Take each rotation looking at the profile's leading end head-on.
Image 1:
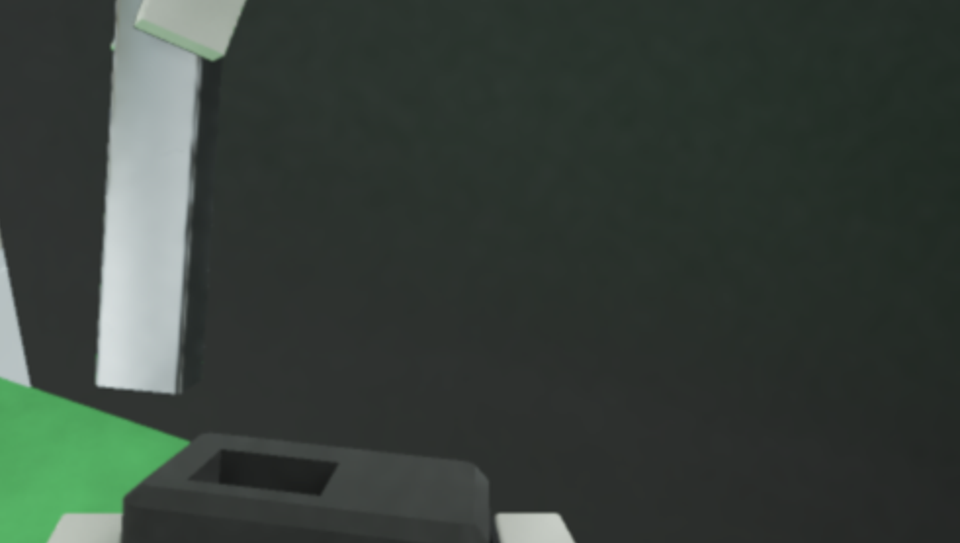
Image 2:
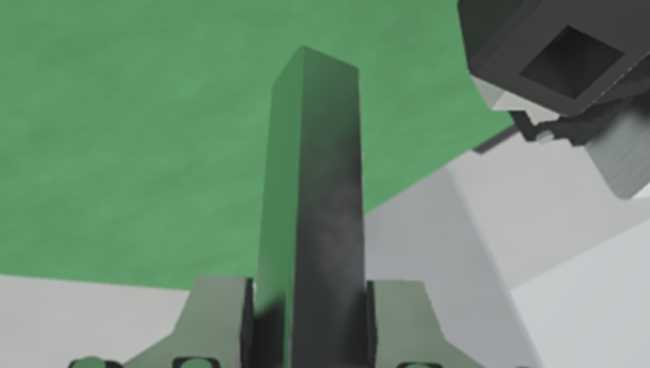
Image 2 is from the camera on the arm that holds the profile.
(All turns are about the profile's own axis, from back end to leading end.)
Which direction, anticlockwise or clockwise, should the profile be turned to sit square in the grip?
Clockwise
